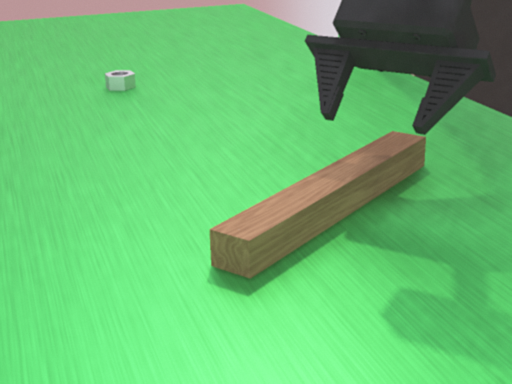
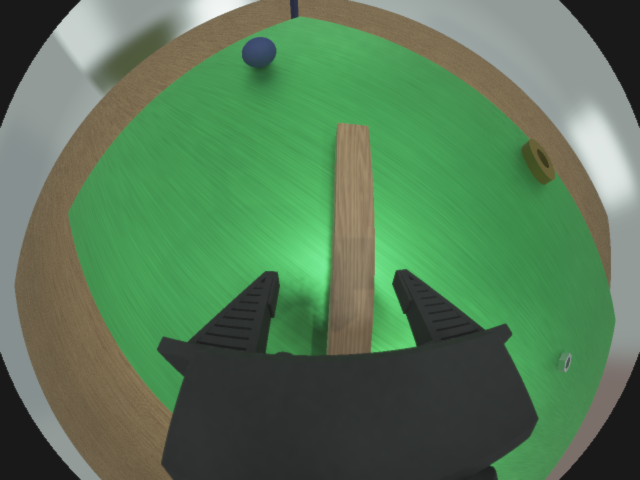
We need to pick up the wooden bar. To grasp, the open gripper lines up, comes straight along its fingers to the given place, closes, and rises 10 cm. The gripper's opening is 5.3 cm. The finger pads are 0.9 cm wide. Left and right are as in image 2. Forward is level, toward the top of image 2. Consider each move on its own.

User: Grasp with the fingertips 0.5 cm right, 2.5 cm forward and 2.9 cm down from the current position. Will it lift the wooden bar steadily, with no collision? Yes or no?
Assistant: Yes

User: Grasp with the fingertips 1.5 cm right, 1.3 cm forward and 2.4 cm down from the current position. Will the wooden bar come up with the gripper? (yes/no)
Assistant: no

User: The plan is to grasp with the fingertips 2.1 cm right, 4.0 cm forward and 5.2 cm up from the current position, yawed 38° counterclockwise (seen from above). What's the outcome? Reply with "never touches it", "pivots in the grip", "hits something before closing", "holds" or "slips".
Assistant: never touches it

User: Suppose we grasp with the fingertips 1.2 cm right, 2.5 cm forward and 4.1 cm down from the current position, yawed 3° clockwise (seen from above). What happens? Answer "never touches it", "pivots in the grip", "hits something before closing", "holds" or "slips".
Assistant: holds

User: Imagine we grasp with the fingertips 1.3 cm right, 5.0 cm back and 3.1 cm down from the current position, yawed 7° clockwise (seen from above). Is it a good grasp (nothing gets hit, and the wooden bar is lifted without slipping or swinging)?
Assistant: Yes

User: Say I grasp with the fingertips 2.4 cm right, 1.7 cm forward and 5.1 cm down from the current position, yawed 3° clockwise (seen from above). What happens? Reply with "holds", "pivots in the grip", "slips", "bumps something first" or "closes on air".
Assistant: bumps something first

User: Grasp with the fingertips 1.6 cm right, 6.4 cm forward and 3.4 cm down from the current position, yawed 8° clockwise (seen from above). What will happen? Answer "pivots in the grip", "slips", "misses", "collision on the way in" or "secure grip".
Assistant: secure grip

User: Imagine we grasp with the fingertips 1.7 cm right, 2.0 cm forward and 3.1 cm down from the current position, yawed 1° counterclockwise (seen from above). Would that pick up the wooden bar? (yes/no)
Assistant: yes

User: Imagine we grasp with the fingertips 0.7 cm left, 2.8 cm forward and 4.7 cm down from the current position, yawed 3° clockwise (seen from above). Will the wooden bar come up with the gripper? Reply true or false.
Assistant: false

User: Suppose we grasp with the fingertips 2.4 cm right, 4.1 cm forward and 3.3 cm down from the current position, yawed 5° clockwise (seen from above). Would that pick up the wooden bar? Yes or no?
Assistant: Yes
